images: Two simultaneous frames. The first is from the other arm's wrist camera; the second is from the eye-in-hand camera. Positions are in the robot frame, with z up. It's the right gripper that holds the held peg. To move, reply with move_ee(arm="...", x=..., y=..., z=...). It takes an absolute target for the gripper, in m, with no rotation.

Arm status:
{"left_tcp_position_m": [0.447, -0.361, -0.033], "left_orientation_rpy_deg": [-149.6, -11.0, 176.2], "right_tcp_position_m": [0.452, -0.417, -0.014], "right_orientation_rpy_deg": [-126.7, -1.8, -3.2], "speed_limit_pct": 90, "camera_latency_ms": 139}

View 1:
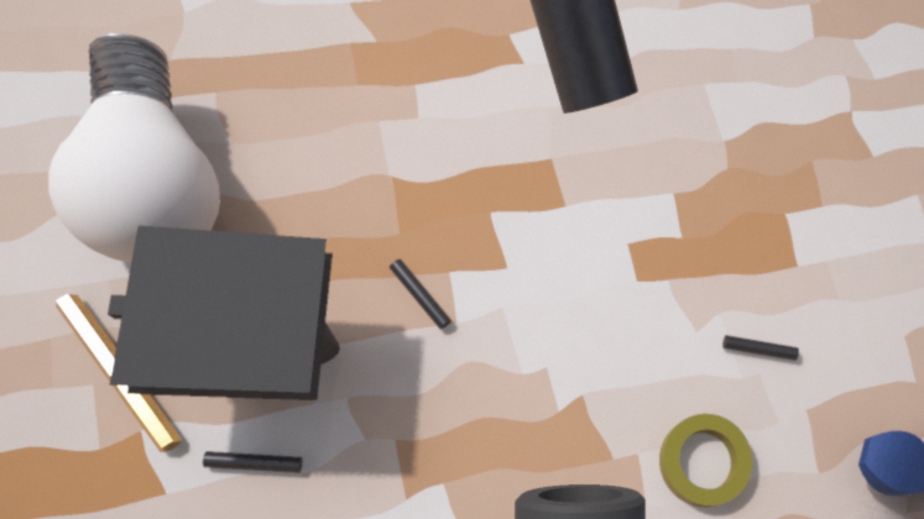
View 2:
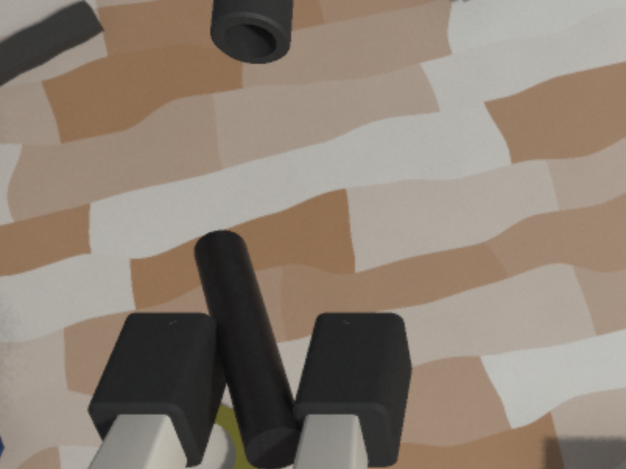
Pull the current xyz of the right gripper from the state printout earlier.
[0.452, -0.417, -0.014]
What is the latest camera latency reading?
139 ms
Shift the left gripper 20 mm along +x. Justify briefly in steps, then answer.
Now at [0.447, -0.361, -0.033]
Move by [0.020, 0.000, 0.000]
x: 0.447 + 0.020 = 0.467
y: -0.361 + 0.000 = -0.361
z: -0.033 + 0.000 = -0.033
=> move_ee(arm="left", x=0.467, y=-0.361, z=-0.033)
